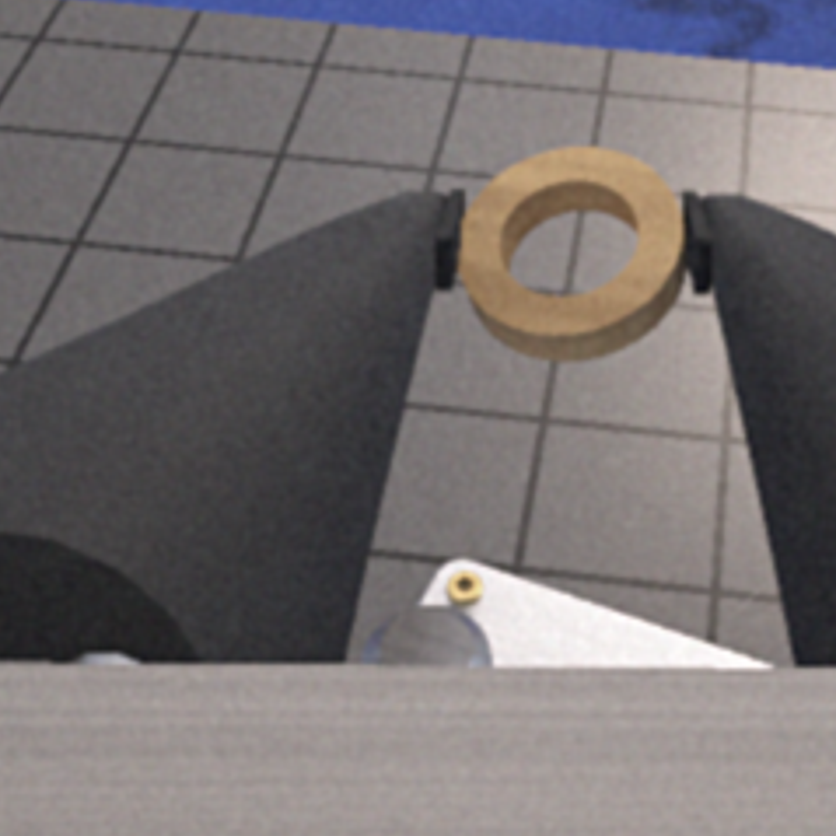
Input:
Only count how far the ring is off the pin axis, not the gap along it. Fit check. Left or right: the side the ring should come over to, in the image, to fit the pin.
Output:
Left

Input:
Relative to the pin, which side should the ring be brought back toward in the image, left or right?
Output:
Left

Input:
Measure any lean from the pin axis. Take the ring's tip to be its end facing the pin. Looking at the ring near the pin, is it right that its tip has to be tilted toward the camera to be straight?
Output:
Yes

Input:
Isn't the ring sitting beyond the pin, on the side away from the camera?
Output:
Yes

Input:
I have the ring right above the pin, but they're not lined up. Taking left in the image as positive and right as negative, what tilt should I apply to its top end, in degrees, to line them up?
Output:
-11°
